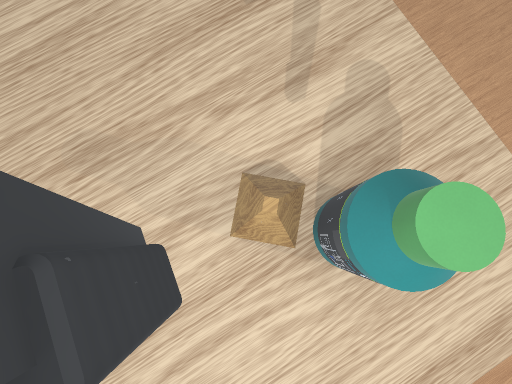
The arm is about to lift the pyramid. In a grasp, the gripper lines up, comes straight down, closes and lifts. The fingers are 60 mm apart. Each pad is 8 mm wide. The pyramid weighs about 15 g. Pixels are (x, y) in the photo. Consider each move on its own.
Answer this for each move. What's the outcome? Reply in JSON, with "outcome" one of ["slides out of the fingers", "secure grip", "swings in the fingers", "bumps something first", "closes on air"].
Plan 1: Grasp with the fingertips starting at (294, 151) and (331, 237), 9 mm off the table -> {"outcome": "bumps something first"}
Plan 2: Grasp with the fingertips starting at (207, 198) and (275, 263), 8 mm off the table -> {"outcome": "slides out of the fingers"}
